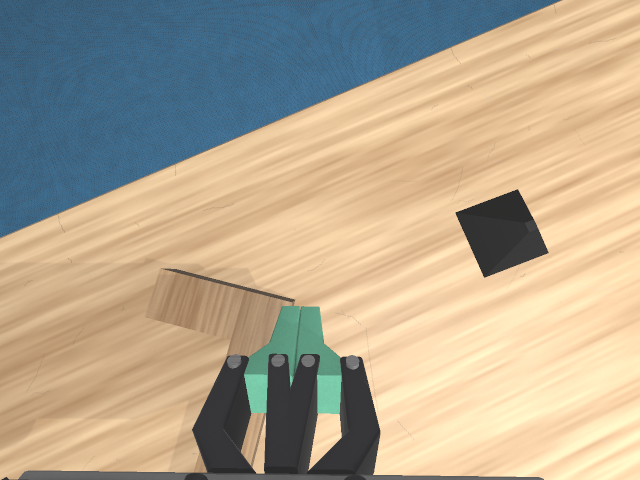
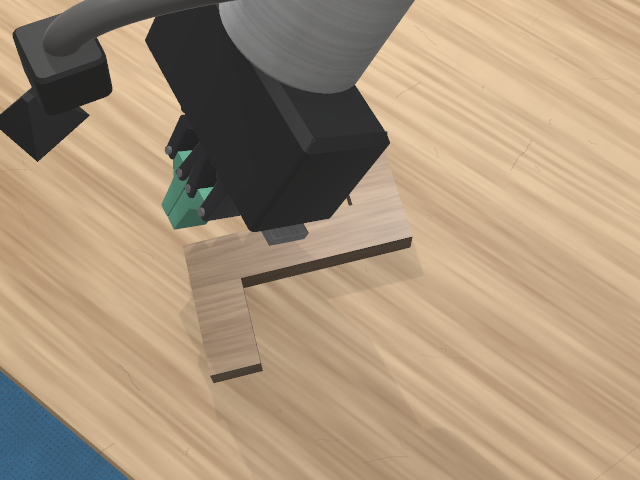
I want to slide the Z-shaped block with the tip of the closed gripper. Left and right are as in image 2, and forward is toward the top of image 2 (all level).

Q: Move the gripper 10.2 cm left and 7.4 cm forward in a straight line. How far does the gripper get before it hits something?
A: All the way
